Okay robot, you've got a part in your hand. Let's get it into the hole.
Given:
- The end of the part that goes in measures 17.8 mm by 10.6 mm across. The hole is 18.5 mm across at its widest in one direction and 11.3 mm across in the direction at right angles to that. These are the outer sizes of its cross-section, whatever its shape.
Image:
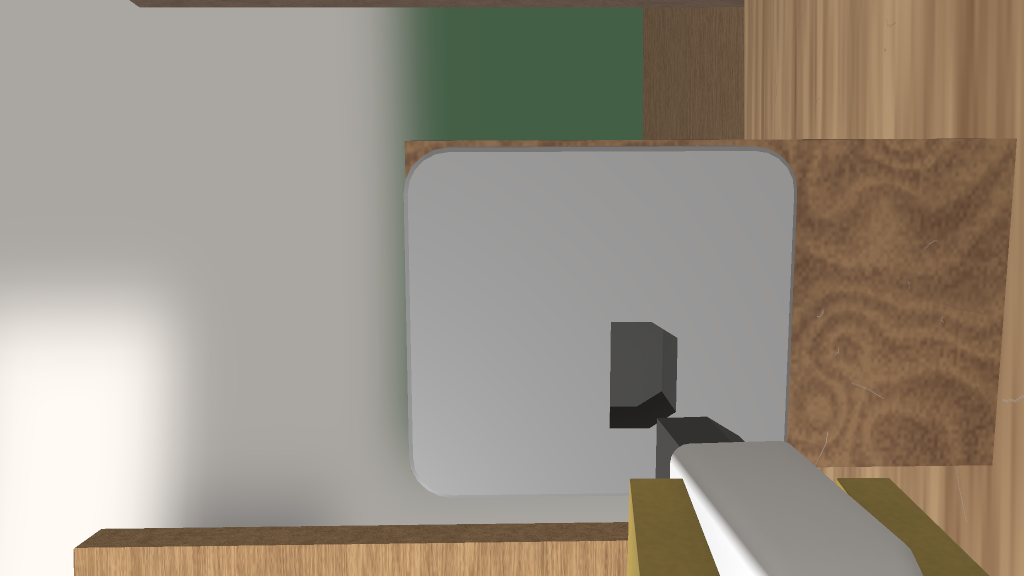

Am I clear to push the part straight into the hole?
Not yet. Swing the part's tail end 4° left, pivoting on its tip. Move the part 3.7 mm up in the image. Then push it straight in.
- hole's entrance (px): [643, 375]
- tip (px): [696, 483]
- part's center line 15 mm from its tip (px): [733, 532]
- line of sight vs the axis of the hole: 17°
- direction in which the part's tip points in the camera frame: [-0.09, -0.16, 0.98]
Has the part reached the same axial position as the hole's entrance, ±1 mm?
no
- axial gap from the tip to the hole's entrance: 41.9 mm
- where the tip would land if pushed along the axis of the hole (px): [643, 396]
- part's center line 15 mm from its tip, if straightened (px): [724, 531]
